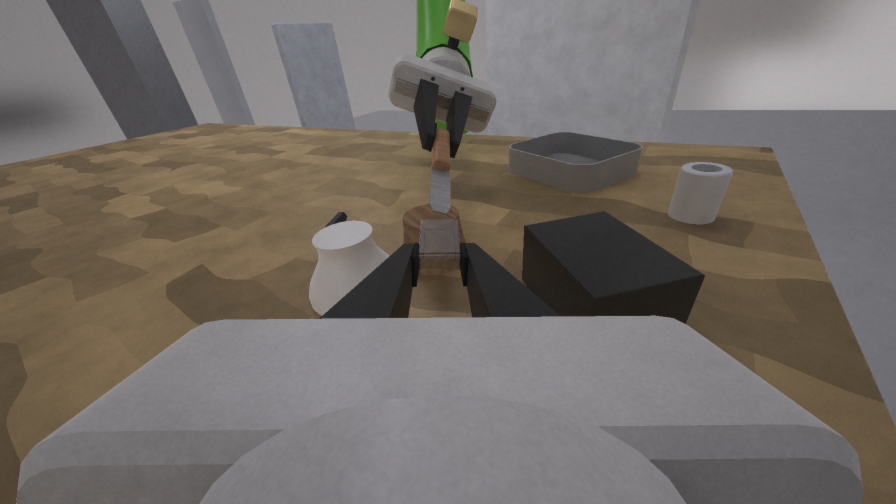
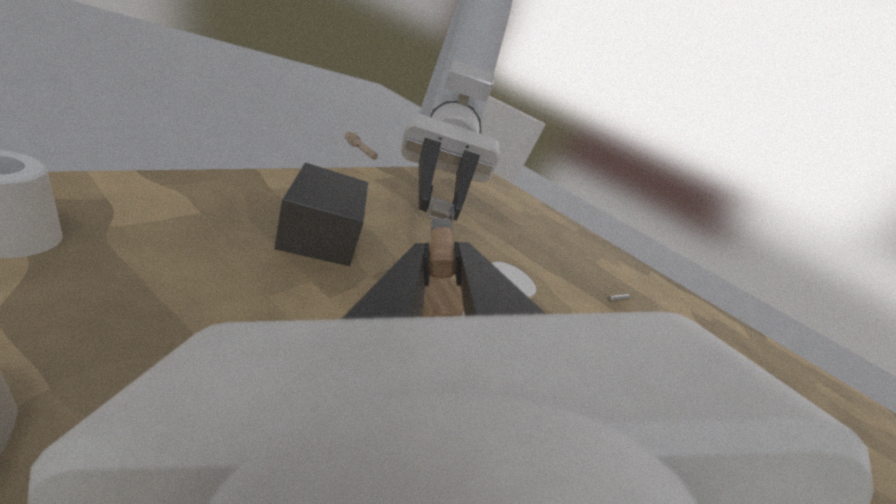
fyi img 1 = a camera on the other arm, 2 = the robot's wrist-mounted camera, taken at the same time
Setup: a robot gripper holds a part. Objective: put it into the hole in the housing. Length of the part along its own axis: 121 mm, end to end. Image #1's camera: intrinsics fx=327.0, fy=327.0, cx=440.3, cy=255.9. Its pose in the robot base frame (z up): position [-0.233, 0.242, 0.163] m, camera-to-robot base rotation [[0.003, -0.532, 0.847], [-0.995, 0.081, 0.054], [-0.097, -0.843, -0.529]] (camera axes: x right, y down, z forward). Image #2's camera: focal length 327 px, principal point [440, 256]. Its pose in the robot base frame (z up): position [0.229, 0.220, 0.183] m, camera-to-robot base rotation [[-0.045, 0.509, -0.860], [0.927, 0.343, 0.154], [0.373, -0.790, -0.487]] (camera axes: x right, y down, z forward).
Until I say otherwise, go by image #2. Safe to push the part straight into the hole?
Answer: Not yet. Tilt the part's rear end 6° away from the camera, pivoting on its leading end. Turn it 18° clockwise, as seen from its rear end. Shift the part 2 mm away from the camera. Then guide it straight in.
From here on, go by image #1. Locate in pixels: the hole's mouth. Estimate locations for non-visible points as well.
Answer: [439, 225]
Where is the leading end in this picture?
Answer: [439, 212]
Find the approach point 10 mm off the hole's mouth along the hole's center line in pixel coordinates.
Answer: [439, 217]
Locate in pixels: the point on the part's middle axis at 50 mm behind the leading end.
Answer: [440, 173]
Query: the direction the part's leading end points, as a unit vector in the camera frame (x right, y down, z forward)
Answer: [-0.01, 0.70, -0.71]
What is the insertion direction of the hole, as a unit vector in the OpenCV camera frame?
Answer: [0.01, 0.63, -0.78]
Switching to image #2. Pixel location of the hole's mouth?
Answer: [440, 216]
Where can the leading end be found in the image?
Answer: [441, 218]
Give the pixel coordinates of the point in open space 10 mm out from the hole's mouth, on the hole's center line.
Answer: [440, 219]
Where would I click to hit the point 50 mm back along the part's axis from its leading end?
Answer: [441, 233]
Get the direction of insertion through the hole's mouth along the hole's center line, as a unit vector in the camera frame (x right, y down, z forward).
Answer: [0.00, -0.41, 0.91]
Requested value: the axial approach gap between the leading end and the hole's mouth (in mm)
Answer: 13 mm
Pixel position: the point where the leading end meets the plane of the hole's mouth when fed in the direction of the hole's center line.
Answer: [441, 214]
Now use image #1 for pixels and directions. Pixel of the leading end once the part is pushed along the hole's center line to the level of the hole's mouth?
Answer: [439, 223]
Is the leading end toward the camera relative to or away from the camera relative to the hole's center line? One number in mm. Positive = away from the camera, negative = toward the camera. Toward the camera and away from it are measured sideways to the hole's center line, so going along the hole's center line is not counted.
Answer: -2
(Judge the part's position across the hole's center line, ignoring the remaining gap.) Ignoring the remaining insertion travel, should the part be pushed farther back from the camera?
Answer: Yes.
